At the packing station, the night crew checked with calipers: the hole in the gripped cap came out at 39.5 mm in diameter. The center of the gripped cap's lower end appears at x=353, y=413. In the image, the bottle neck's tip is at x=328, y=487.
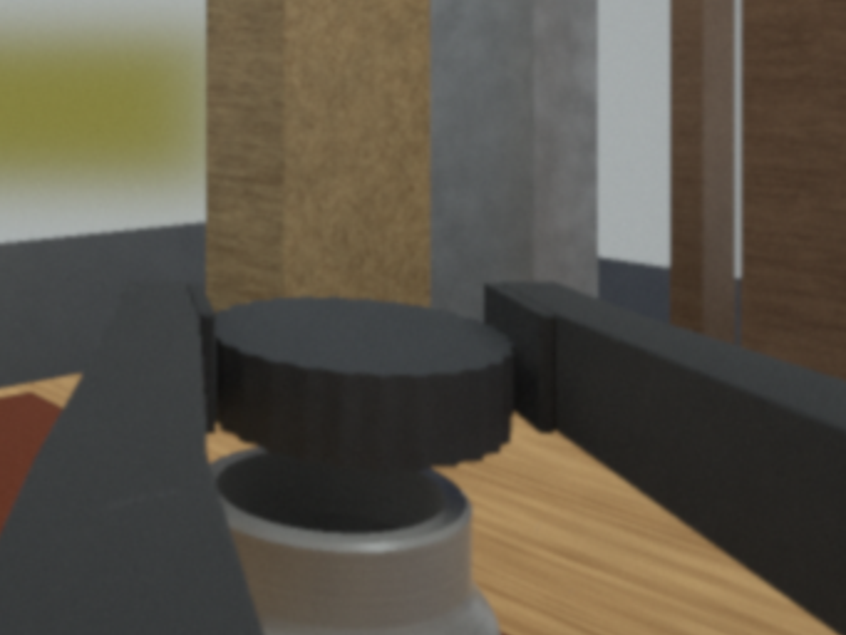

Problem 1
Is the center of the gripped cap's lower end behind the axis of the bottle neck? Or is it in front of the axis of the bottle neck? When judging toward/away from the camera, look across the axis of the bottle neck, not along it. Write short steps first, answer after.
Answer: Lower end at x=353, y=413, bottle neck at x=328, y=487
Gap along the axis ≈ 9.2 mm
Pushed straight on, it lands at x=353, y=476
Its miss has a component of 13.1 px away from the viewer
Scale that way ≈ 2.5 px/mm
Offset = 13.1 / 2.5 = 5.2 mm
=> Behind
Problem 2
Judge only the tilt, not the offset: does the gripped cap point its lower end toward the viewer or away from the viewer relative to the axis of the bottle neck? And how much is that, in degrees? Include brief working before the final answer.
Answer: Lower end at x=353, y=413
10 mm back along its center line: x=355, y=346
If it were straight, that would be at x=353, y=345
The difference has a component of 0.3 px toward the viewer
At about 1.67 px/mm, that's 0.3 / 1.67 = 0.2 mm
Its back end leans asin(0.2 / 10) = 1° that way, so its lower end points away from the viewer
=> 1° away
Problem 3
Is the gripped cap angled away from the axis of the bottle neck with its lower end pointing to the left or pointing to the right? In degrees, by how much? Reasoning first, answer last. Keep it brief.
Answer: Lower end at x=353, y=413
10 mm back along its center line: x=355, y=346
If it were straight, that would be at x=353, y=345
The difference has a component of 1.5 px to the right
At about 7.01 px/mm, that's 1.5 / 7.01 = 0.2 mm
Its back end leans asin(0.2 / 10) = 1° that way, so its lower end points to the left
=> 1° left
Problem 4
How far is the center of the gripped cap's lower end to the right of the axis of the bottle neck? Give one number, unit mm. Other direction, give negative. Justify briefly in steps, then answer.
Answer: Lower end at x=353, y=413, bottle neck at x=328, y=487
Gap along the axis ≈ 9.2 mm
Pushed straight on, it lands at x=353, y=476
Its miss has a component of 25.3 px to the right
Scale that way ≈ 7.09 px/mm
Offset = 25.3 / 7.09 = 3.6 mm
=> +3.6
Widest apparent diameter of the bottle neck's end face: 270 px
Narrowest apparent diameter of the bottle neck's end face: 97 px
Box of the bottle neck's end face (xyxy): [197, 443, 465, 542]
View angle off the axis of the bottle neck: 70°
